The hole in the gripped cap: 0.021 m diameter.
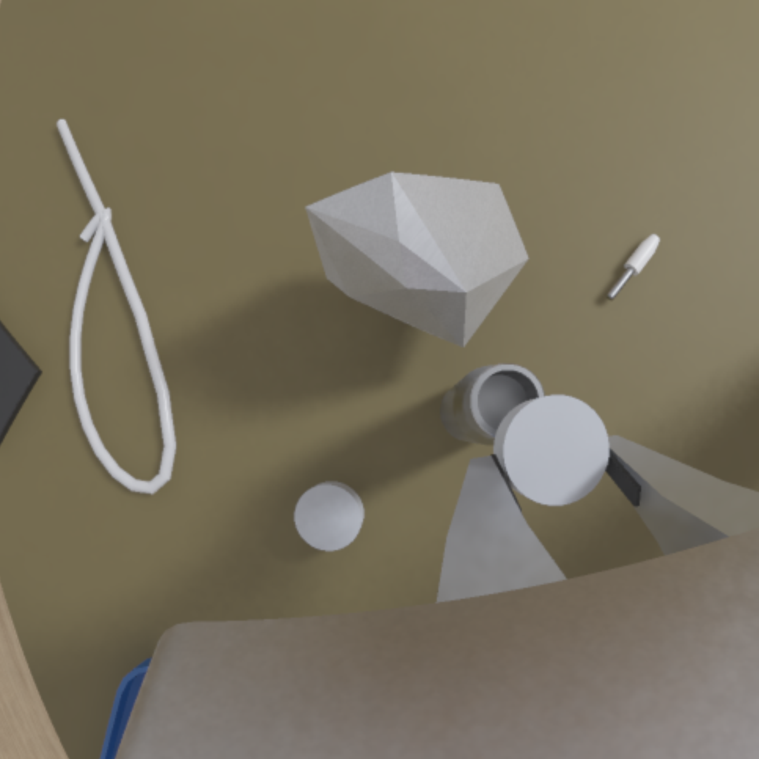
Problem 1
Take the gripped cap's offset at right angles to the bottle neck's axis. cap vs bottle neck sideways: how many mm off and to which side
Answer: 8.3 mm, right
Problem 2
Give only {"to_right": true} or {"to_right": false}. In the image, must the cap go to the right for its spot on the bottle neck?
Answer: {"to_right": false}
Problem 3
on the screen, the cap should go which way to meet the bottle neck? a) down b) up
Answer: b
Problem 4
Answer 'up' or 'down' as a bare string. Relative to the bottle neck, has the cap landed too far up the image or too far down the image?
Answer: down
